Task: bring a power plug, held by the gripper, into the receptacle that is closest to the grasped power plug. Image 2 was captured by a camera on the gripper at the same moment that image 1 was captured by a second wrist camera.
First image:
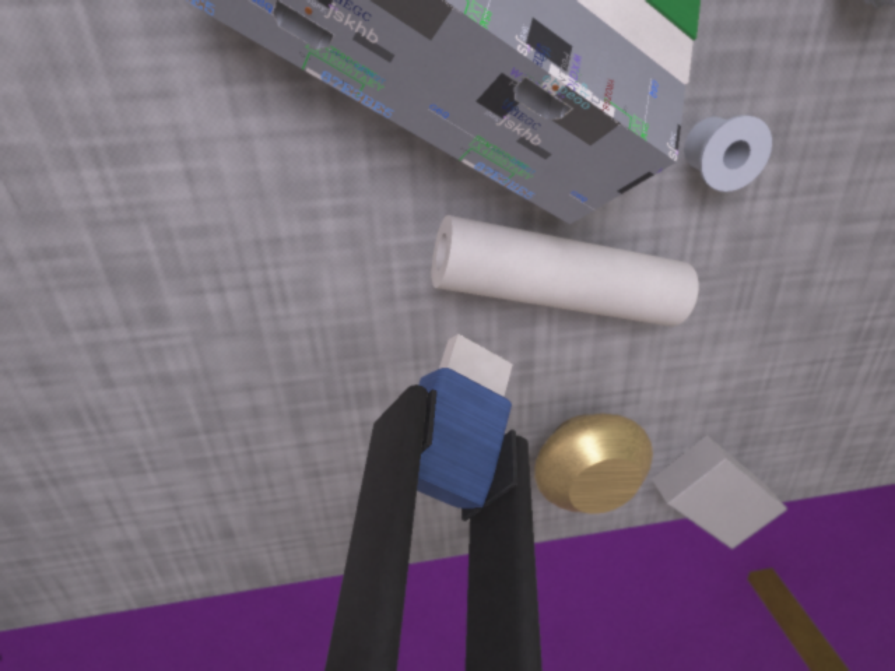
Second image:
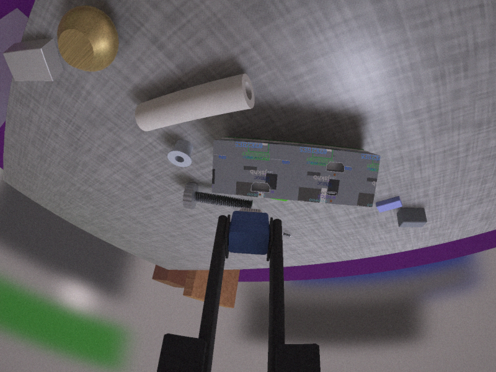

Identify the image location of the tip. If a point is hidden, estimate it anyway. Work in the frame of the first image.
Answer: x=477, y=352

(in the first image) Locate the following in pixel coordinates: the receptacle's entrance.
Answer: x=540, y=101

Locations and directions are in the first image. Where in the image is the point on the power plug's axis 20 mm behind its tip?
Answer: x=454, y=430

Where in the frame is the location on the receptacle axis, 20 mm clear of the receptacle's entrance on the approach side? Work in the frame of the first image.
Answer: x=527, y=157

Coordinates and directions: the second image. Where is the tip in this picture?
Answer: x=250, y=214

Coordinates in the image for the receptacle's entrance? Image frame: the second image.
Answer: x=260, y=187

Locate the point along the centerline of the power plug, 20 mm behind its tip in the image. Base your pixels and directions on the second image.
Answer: x=249, y=229

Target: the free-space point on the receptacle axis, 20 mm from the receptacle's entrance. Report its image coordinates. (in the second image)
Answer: x=258, y=192

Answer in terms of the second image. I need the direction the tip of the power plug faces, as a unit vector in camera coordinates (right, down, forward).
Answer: [0.04, -0.30, 0.95]

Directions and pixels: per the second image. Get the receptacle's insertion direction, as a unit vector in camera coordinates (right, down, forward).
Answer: [0.13, -0.23, 0.97]

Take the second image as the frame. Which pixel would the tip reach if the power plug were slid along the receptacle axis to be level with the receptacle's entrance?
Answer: x=260, y=185

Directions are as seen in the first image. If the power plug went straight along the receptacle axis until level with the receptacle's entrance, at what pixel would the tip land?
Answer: x=536, y=105

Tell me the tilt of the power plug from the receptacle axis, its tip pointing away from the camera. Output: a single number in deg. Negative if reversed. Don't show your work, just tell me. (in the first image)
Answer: 6

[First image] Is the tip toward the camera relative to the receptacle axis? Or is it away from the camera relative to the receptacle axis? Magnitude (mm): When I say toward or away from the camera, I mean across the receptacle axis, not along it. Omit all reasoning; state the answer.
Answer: Away, 1.7 mm

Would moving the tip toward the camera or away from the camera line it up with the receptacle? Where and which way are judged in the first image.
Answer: Toward
